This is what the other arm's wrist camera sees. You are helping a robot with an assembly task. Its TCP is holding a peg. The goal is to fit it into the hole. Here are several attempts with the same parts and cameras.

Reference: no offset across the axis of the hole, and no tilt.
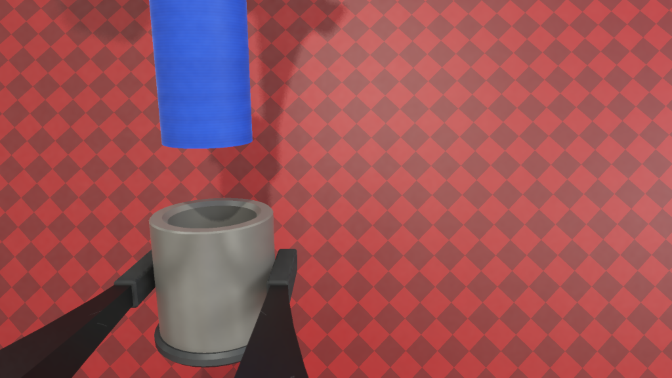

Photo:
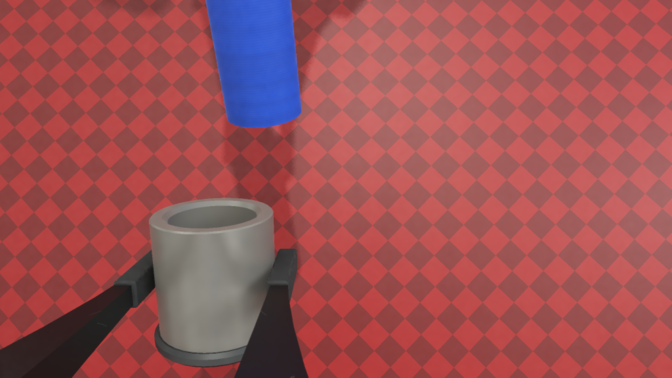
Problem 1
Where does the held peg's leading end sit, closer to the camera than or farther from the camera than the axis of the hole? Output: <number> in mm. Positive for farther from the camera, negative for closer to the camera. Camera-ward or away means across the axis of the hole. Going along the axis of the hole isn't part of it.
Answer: 20.4

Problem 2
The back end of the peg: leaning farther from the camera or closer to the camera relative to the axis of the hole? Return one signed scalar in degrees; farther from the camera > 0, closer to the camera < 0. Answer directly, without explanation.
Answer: -15

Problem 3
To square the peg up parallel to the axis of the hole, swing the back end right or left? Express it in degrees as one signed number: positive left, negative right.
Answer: -6
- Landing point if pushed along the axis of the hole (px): (267, 191)
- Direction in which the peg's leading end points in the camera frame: [0.05, 0.86, 0.50]

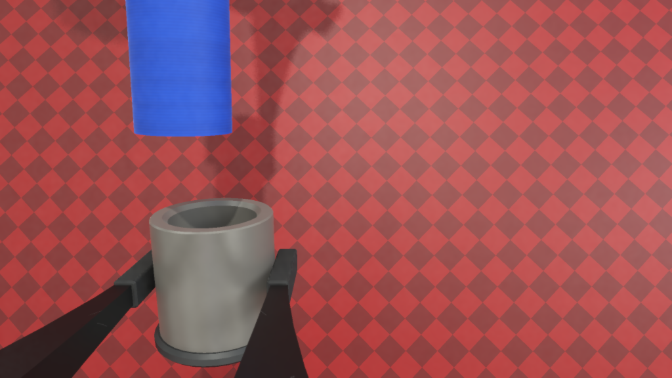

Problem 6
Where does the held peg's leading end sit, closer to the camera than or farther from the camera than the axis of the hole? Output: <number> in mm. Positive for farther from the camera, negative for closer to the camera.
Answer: -6.0

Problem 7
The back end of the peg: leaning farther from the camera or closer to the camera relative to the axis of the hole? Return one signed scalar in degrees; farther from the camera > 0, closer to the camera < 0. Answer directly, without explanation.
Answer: 2

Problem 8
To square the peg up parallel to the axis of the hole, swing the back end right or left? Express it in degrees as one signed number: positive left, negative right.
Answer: 2
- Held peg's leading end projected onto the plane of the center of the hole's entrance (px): (191, 221)
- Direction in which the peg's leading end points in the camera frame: [-0.02, 0.98, 0.20]

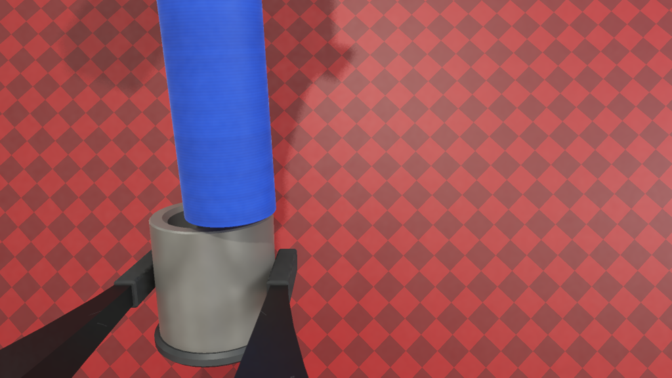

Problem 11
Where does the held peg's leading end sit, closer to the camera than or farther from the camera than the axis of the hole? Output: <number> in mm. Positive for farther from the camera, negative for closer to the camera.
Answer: -8.6

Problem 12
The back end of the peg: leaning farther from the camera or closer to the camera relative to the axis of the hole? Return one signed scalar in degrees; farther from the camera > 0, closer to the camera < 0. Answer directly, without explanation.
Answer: -2

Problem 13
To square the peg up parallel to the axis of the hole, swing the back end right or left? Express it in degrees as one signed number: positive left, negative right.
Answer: -2
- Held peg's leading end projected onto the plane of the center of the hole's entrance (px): (231, 221)
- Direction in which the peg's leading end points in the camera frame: [0.03, 0.96, 0.29]

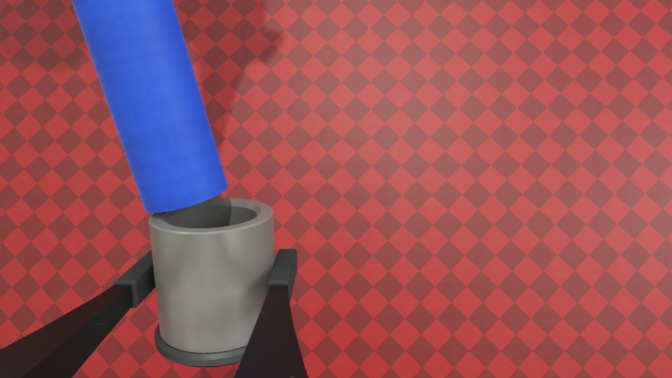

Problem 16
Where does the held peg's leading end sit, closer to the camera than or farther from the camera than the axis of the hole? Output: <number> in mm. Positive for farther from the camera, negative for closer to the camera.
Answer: 5.6

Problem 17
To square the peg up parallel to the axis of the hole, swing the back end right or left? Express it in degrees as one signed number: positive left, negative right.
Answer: -13
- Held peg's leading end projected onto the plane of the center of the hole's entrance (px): (188, 209)
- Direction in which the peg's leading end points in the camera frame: [0.22, 0.94, 0.27]
